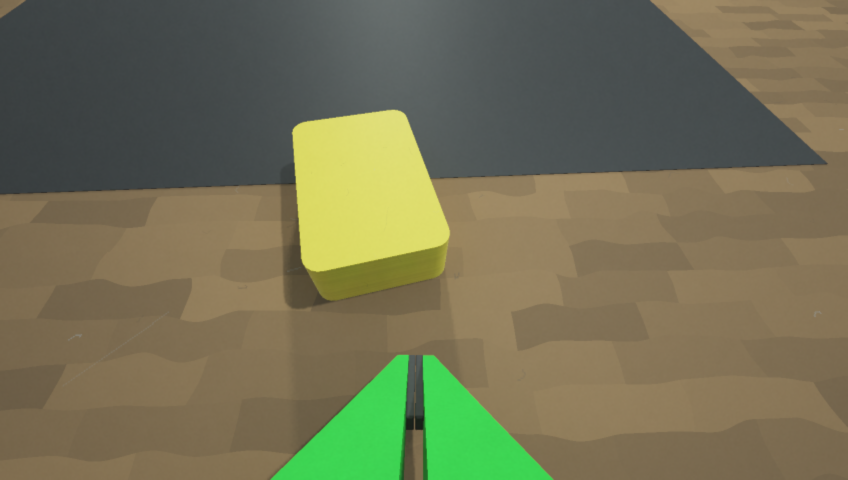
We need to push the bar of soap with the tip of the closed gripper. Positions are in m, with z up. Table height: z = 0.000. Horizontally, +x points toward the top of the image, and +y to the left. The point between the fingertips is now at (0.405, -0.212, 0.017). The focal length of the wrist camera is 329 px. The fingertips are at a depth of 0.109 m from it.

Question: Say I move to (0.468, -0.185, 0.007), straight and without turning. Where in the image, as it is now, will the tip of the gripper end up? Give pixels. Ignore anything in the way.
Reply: (359, 225)

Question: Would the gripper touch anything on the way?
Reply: Yes
